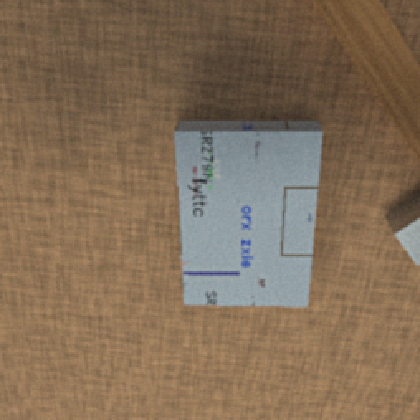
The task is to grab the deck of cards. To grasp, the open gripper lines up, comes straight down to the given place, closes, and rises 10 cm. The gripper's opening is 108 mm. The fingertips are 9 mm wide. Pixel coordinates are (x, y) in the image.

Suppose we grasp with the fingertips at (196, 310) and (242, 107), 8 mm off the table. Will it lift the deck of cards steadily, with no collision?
Yes
